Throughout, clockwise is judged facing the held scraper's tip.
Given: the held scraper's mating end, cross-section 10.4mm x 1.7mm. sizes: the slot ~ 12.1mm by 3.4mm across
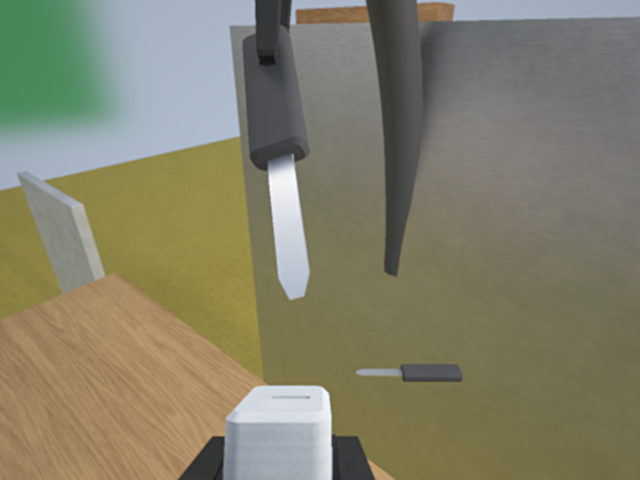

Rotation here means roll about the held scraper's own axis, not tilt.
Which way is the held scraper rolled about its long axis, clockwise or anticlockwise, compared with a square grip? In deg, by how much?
anticlockwise, 15°
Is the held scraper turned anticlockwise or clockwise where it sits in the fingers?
anticlockwise
